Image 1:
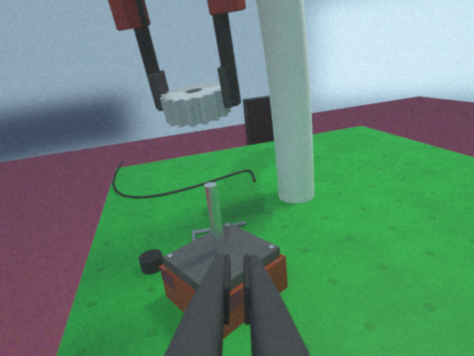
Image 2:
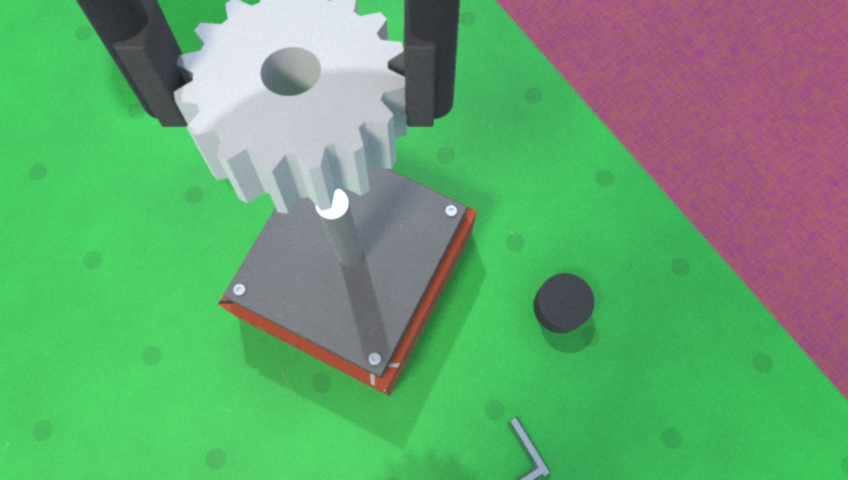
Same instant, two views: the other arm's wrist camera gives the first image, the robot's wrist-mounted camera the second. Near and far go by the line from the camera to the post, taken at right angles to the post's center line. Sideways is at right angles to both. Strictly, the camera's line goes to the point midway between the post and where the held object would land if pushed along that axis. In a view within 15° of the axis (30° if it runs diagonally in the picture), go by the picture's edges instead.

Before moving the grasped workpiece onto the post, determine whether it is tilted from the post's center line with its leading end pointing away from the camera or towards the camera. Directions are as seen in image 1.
Away

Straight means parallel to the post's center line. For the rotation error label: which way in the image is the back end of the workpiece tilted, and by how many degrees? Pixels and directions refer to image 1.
Left, 4°

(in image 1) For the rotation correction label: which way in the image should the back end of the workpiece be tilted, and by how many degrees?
Right, 4°

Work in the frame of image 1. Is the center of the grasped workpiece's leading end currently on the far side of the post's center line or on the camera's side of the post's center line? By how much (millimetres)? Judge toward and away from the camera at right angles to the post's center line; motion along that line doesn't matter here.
Camera's side, 0.6 mm
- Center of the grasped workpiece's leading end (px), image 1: [199, 115]
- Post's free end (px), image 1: [210, 184]
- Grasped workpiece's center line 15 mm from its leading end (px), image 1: [195, 97]
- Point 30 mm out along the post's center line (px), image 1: [205, 152]
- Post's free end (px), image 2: [331, 203]
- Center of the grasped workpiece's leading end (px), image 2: [304, 120]
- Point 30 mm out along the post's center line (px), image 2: [319, 170]
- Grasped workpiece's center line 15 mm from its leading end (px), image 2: [294, 84]
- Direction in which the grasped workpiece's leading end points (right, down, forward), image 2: [0.00, 0.41, 0.91]
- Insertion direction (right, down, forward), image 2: [0.00, 0.28, 0.96]
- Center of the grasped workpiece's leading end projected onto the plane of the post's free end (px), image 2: [333, 200]
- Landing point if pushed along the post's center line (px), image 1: [209, 185]

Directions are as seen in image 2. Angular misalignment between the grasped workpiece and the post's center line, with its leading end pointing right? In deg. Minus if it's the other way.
-3

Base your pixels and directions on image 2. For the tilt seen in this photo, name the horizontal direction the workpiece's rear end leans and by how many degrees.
Right, 3°

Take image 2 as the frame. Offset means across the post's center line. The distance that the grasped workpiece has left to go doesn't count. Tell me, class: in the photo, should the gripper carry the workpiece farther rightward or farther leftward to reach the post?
It should carry it farther leftward.
